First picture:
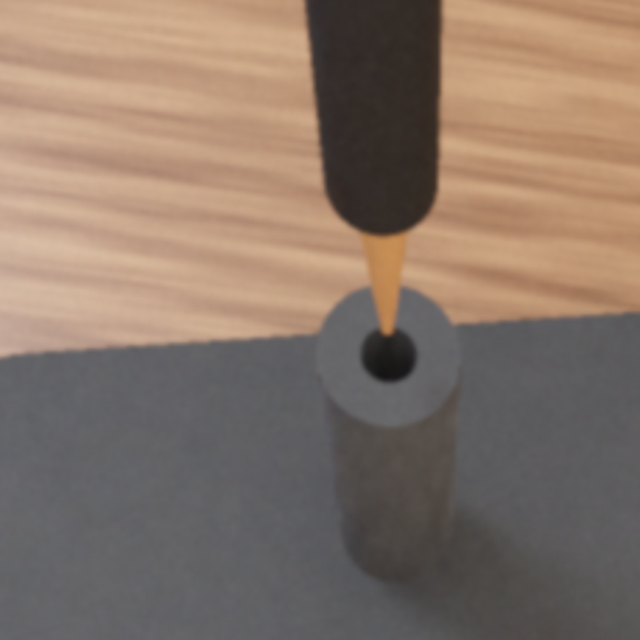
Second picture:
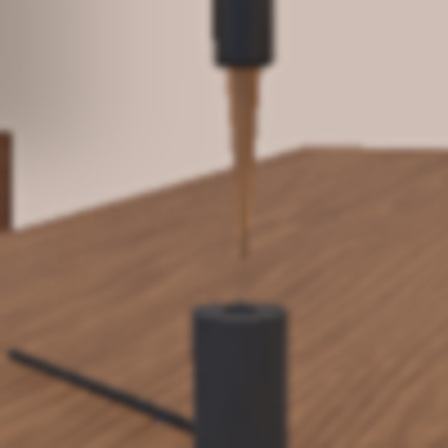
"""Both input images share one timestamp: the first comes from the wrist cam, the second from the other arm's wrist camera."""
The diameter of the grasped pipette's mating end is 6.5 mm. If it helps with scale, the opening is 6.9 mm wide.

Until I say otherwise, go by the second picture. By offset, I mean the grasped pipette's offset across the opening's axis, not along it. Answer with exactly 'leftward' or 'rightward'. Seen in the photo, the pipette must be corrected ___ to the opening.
leftward
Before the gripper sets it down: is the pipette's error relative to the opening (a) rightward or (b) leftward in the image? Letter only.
a
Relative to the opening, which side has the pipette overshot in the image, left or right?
Right
